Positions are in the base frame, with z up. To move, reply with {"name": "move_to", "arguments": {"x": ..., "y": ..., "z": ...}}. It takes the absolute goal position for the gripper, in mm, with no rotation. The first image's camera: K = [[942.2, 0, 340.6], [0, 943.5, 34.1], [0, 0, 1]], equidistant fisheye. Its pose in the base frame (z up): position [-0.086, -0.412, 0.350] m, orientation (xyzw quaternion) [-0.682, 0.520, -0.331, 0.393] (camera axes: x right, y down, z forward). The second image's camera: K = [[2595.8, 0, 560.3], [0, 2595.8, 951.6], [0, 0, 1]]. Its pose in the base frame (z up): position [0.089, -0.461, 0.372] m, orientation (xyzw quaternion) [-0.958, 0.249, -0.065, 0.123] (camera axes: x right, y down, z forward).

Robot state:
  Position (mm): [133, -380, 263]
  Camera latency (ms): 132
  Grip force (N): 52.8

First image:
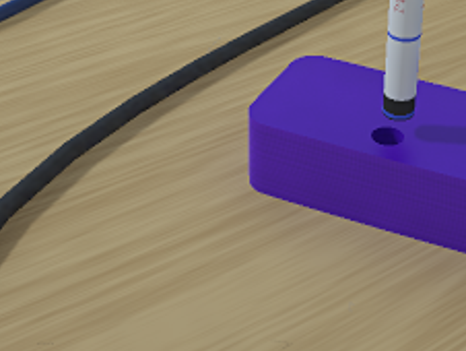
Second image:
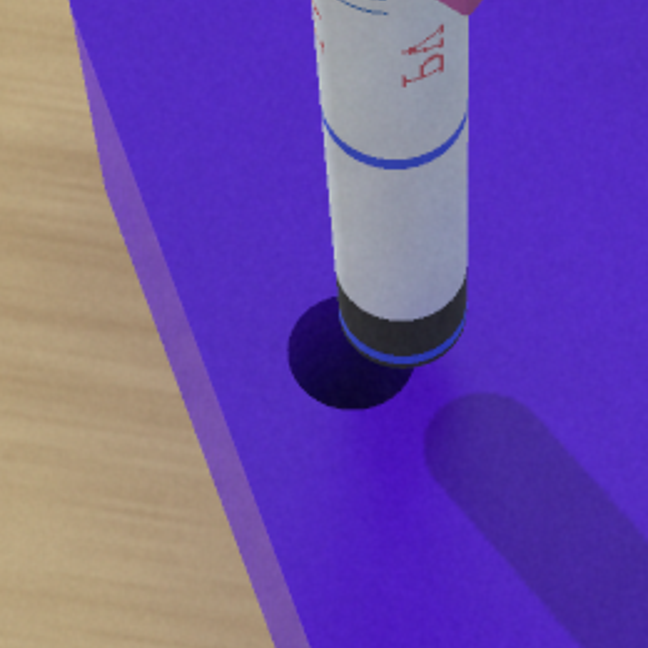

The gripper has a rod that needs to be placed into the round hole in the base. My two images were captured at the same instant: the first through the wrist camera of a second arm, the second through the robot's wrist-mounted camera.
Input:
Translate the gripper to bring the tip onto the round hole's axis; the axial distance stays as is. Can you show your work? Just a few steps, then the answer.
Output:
Now at [133, -380, 263]
Move by [-3, 2, 0]
x: 133 - 3 = 130
y: -380 + 2 = -378
z: 263 + 0 = 263
Final answer: {"name": "move_to", "arguments": {"x": 130, "y": -378, "z": 263}}
